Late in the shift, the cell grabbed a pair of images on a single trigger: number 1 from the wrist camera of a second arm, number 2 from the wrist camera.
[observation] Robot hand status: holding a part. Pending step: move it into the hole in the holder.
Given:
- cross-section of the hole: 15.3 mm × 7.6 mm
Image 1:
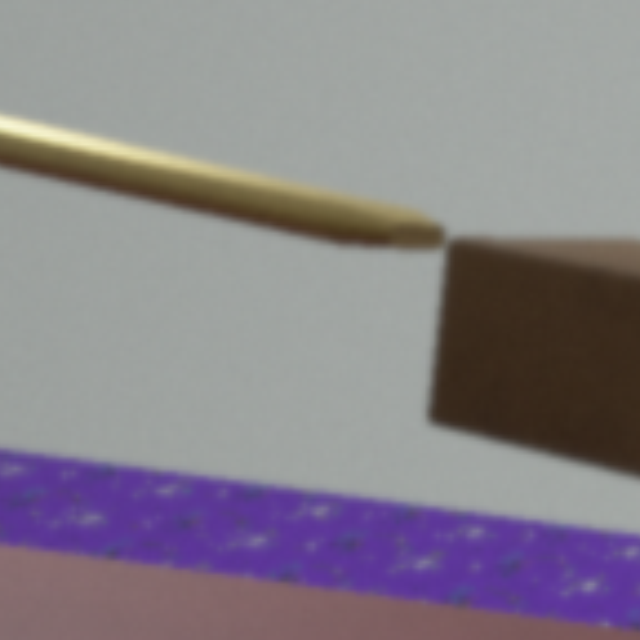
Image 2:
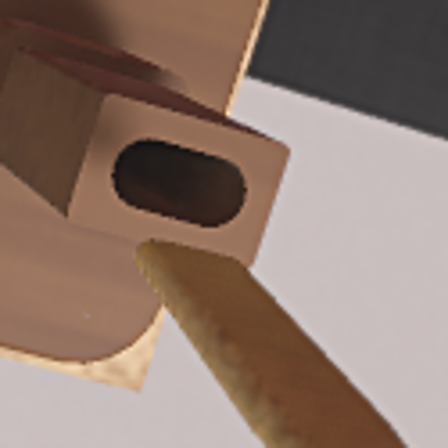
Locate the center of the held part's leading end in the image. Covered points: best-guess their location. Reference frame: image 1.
x=419, y=236

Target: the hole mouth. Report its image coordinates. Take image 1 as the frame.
x=543, y=328

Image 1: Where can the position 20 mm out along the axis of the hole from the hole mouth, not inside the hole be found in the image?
x=365, y=288

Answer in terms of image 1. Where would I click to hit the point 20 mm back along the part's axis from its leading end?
x=224, y=192

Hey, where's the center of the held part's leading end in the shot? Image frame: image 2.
x=181, y=255

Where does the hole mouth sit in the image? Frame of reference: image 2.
x=179, y=183

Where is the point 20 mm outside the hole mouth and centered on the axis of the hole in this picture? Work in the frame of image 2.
x=252, y=228

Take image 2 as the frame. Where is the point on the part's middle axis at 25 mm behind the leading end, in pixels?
x=241, y=328

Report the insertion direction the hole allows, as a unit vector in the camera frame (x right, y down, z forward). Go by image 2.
[-0.15, -0.16, 0.98]

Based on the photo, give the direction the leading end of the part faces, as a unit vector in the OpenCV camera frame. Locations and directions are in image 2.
[0.00, -0.16, 0.99]

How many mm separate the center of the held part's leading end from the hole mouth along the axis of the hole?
11.9 mm

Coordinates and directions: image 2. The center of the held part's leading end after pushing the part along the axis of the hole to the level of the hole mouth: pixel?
x=142, y=226

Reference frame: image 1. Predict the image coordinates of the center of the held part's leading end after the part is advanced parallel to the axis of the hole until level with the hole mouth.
x=528, y=258

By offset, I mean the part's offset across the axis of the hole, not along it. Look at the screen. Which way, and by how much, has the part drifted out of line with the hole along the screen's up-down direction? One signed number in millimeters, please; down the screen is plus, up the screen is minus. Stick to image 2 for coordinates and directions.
+4.5 mm

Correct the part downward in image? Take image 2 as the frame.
No

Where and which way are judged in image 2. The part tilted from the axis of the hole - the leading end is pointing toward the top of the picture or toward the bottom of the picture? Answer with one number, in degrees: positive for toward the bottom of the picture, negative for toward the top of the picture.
0

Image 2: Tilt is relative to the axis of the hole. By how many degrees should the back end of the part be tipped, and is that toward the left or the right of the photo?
8°, toward the right.

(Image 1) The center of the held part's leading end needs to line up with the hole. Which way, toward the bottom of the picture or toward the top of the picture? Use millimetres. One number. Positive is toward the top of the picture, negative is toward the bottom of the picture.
-5.0
